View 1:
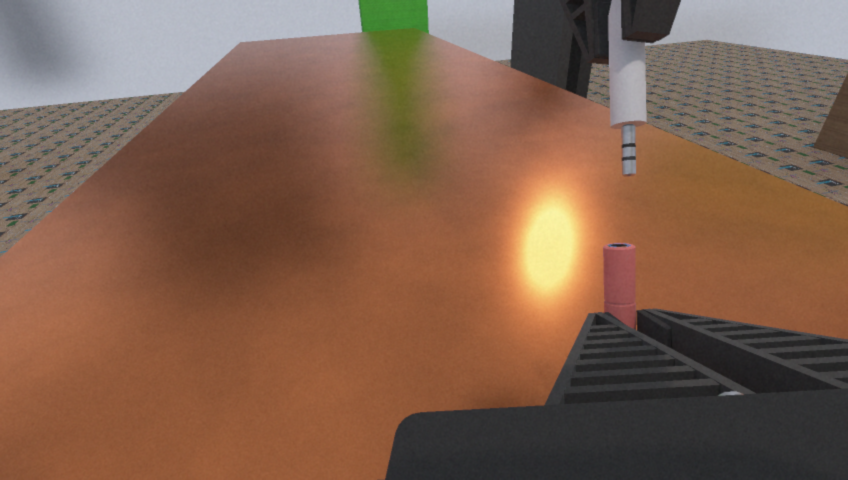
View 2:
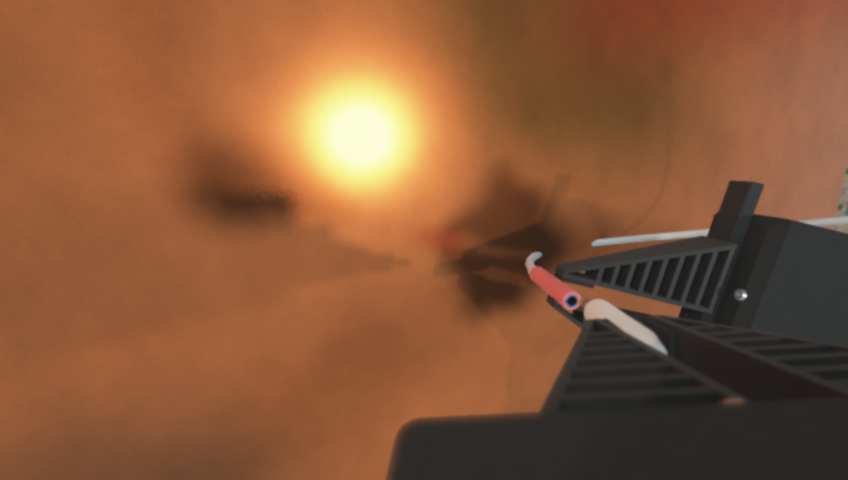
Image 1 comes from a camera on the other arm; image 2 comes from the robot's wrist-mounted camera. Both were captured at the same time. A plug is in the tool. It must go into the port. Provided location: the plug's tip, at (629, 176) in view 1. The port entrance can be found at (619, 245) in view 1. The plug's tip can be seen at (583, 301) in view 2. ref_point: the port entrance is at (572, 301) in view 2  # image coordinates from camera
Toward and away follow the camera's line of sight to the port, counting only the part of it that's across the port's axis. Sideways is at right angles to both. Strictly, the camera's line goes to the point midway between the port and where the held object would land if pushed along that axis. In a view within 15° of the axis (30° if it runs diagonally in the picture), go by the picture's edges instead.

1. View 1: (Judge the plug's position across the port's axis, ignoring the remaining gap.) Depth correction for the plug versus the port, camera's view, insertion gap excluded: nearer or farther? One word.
nearer
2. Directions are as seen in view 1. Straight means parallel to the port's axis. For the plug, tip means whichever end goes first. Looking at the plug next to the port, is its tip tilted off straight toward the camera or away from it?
Its tip is tilted off toward the camera.
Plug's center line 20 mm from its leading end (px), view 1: (627, 102)
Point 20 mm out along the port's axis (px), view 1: (618, 170)
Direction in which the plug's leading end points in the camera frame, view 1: [0.03, 1.00, 0.02]
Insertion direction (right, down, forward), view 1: [0.08, 0.98, 0.16]
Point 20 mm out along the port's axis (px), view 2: (595, 319)
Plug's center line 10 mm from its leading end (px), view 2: (593, 309)
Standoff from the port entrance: 18.0 mm
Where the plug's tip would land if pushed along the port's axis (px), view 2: (563, 287)
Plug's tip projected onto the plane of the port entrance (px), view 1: (629, 241)
